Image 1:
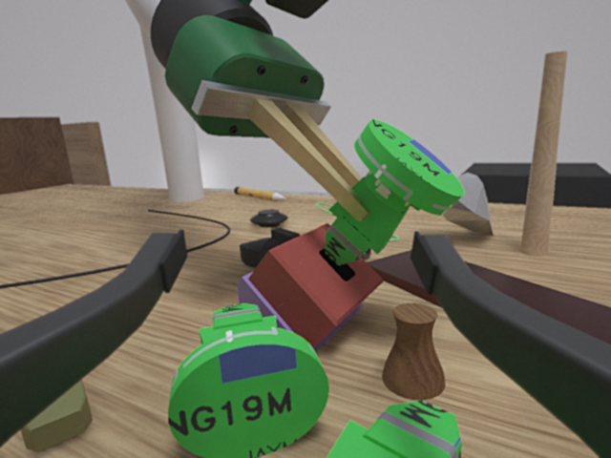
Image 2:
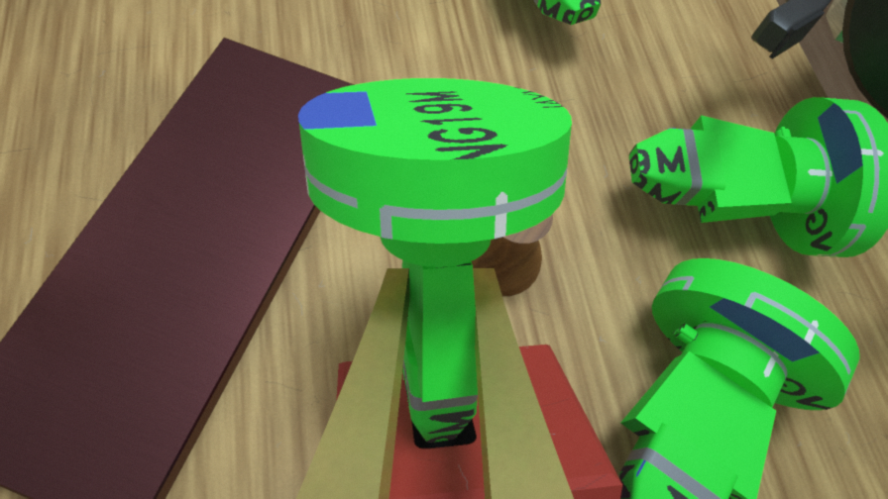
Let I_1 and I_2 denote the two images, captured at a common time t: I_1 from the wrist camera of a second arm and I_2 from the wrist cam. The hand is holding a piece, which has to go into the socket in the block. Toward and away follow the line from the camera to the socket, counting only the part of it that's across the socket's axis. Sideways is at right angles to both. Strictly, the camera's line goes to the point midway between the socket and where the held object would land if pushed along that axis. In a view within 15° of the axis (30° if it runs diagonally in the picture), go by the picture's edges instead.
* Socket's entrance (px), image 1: (337, 263)
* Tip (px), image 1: (334, 256)
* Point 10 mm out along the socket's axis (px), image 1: (348, 251)
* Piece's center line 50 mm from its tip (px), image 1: (391, 186)
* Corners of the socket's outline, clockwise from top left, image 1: (317, 252), (329, 244), (357, 274), (345, 283)
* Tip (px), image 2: (437, 421)
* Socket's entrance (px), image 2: (440, 411)
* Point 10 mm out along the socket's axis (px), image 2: (439, 375)
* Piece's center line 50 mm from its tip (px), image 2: (434, 211)
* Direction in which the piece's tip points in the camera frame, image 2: [0.00, 0.89, 0.46]
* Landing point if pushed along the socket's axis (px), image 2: (437, 424)
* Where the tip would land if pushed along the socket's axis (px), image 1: (333, 257)
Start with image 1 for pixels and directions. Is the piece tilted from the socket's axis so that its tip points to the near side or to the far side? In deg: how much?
0°
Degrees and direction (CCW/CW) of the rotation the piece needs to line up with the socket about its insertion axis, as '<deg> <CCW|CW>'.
3 CW
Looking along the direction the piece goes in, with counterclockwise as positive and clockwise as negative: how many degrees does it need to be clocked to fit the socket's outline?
-3°
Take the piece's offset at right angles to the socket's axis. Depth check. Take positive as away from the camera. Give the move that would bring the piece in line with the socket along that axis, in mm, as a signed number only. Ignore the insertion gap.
-1.8
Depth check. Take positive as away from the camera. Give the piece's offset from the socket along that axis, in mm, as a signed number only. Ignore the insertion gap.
+1.8
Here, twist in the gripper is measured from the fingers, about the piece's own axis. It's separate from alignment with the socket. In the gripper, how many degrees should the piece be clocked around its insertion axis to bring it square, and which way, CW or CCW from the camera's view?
11° CW
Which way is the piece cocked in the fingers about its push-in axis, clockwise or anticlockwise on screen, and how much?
anticlockwise, 11°
